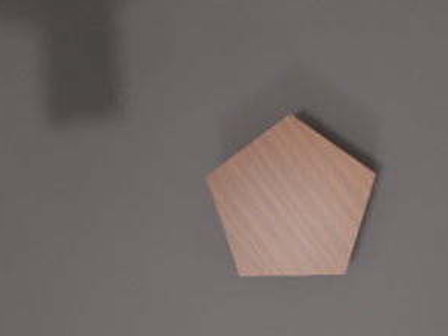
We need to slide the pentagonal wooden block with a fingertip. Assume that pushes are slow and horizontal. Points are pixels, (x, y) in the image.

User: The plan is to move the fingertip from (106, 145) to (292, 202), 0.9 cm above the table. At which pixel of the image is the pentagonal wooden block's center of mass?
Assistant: (294, 201)

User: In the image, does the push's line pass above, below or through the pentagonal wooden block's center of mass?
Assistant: Through it

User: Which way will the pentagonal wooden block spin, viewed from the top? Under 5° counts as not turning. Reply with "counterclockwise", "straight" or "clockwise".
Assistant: straight
